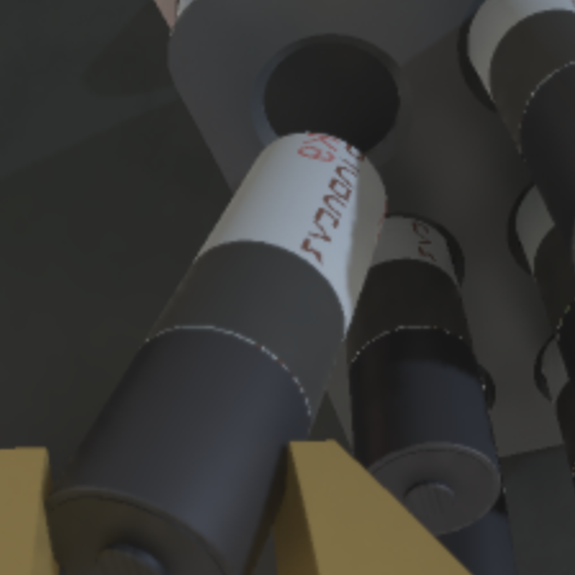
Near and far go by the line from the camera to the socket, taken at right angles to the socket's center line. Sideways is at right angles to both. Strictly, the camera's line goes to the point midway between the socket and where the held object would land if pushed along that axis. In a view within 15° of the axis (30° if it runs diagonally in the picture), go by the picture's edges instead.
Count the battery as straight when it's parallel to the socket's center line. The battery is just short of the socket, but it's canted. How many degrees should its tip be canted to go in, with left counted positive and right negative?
+16°
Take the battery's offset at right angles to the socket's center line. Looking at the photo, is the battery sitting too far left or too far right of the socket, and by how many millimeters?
Too far left, 4.4 mm
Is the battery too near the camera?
No
